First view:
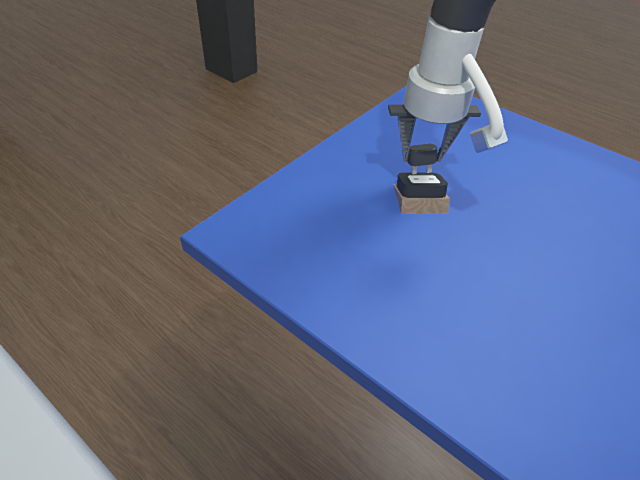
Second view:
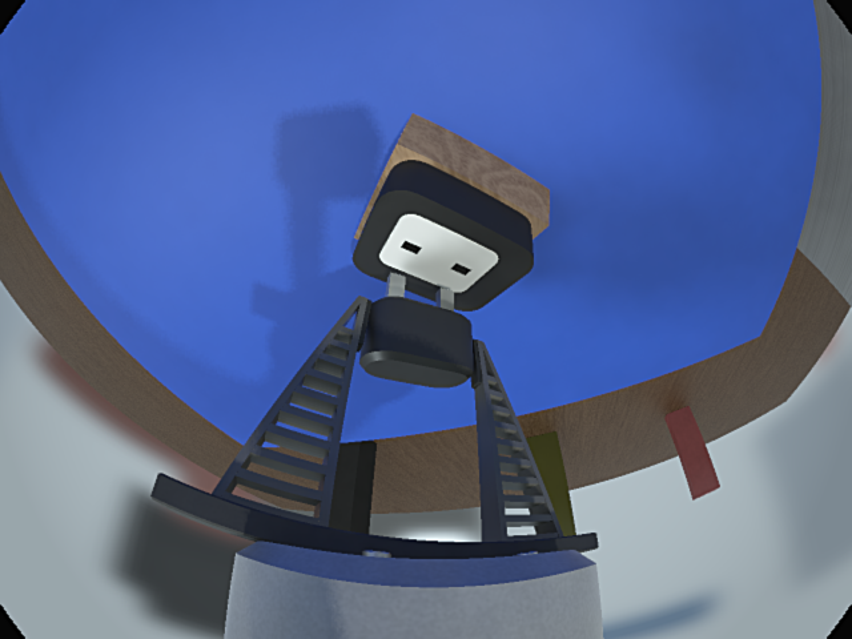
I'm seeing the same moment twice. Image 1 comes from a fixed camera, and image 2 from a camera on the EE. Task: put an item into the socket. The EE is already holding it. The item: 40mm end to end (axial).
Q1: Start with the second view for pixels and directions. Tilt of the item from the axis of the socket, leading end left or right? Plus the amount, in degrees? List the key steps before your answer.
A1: Leading end at (421, 283)
30 mm back along its center line: (418, 350)
If it were straight, that would be at (408, 350)
The difference has a component of 10.2 px right
At about 2.74 px/mm, that's 10.2 / 2.74 = 3.7 mm
Its back end leans asin(3.7 / 30) = 7° that way, so its leading end points left
=> Left, 7 degrees
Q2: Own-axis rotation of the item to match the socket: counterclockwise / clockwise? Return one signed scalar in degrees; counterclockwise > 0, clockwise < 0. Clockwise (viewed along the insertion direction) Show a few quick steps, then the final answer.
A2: Across its leading end, its midline runs from (389, 274) to (451, 293)
Matched to the socket, that would run from (389, 274) to (451, 293)
So it's rolled about 0°
=> 0
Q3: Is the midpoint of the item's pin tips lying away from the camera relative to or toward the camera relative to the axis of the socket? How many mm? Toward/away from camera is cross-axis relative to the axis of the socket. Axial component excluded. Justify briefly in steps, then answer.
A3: The second view: leading end at (421, 283), socket at (436, 258)
The first view: leading end at (421, 173), socket at (423, 179)
Let g be the gap along the axis, d the offset away from the second view's camera, and s the offset to the right in the second view
s ≈ -4.0 mm
In the second view it looks 11.4 mm out along the axis: 0.77 g + 0.64 d + 0.01 s = 11.4
In the first view it looks -4.1 mm across the axis (right is positive): -0.6 d - 0.8 s = -4.1
Solving: g = 4.7 mm, d = 12.2 mm
=> Away, 12.2 mm
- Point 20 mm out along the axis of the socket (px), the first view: (425, 165)
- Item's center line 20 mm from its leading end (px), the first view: (422, 160)
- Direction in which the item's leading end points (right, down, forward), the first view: [0.08, 0.85, 0.51]
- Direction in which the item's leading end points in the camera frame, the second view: [0.03, -0.87, 0.49]
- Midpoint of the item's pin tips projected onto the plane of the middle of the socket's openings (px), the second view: (423, 275)
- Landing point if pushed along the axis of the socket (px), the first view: (421, 176)
